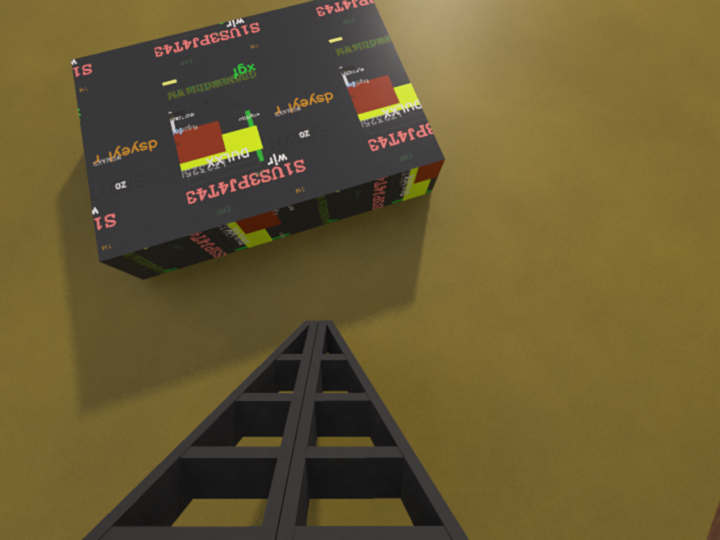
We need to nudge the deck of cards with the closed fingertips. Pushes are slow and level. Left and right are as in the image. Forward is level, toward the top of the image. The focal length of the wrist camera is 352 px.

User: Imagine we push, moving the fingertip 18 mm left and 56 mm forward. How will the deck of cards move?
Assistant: It slides along with almost no turn.

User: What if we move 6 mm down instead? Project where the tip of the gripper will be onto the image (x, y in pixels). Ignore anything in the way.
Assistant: (322, 336)

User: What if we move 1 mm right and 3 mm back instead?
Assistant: (323, 345)

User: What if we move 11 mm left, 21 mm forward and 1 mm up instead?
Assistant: (280, 255)
